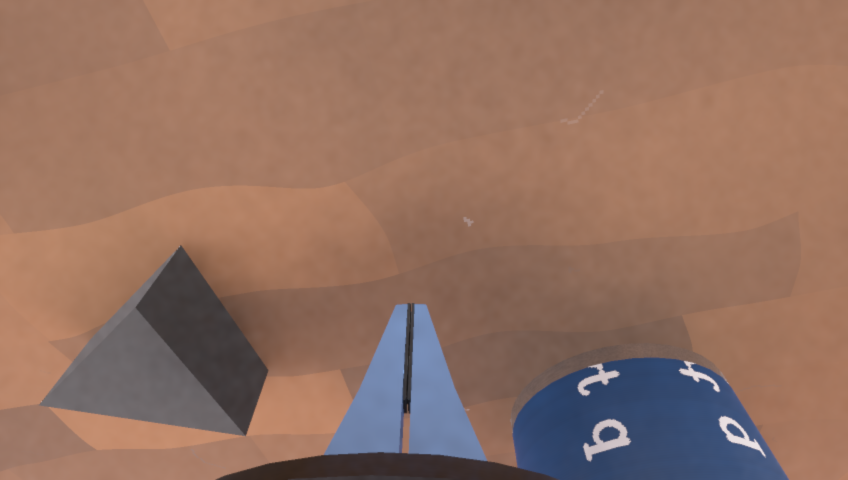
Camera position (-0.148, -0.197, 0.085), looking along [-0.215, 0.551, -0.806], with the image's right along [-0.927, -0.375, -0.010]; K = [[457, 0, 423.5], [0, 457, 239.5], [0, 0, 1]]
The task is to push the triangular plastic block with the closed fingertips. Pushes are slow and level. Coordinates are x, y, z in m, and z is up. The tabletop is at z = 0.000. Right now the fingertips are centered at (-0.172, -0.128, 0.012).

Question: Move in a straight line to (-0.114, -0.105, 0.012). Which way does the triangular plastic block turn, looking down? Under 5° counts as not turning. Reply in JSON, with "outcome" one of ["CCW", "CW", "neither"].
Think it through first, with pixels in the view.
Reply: The push goes from (411, 310) to (131, 305).
In the view, it goes mostly left.
The center of mass is at (163, 353). Projected to the push's height, it's at (159, 360).
The push's line passes above the center of mass.
Pushing left, above the center of mass, turns it counterclockwise.
Answer: {"outcome": "CCW"}
